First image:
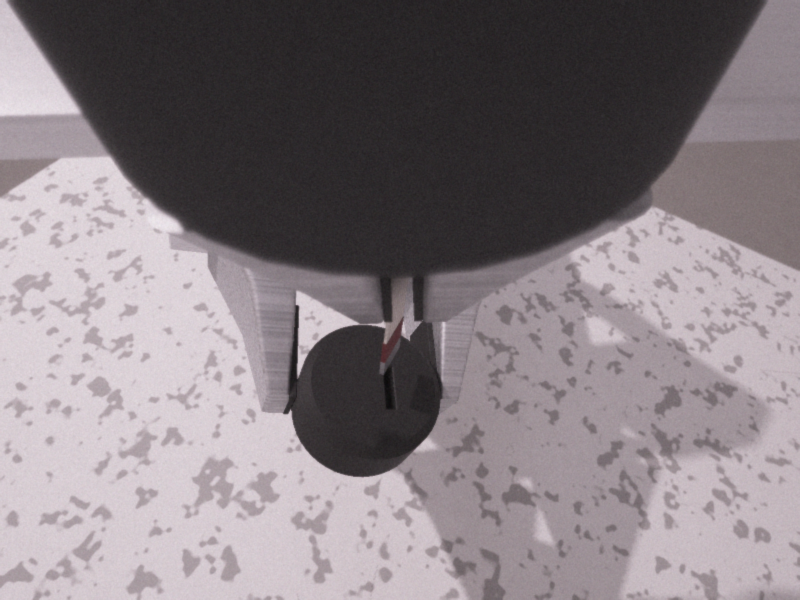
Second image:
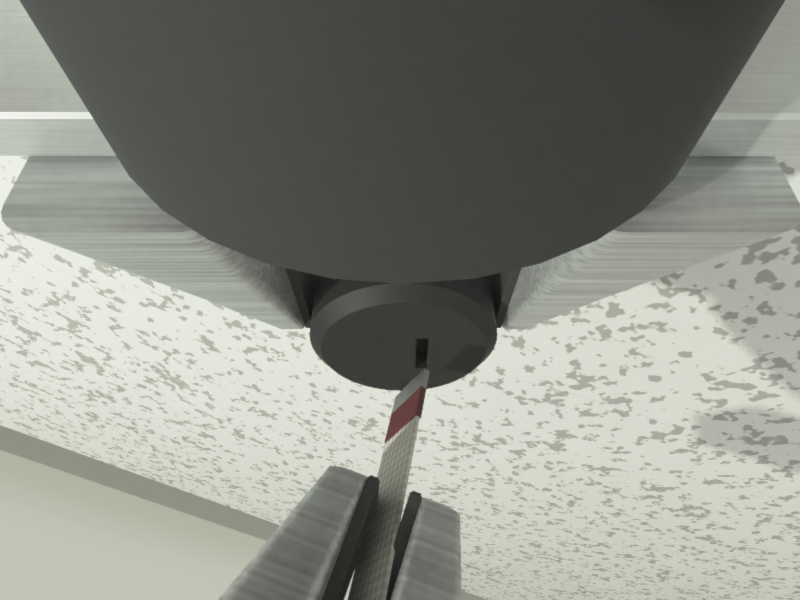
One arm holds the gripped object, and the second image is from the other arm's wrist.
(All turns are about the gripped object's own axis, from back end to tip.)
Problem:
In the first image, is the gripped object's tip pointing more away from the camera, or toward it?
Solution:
away

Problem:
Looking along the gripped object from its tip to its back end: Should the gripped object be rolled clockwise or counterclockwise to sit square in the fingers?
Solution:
clockwise

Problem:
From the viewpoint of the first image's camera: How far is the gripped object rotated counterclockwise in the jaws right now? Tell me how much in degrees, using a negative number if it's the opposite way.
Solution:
-22.8

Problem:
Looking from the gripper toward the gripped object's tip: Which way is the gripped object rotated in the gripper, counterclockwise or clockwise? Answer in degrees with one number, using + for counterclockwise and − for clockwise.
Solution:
-22.8
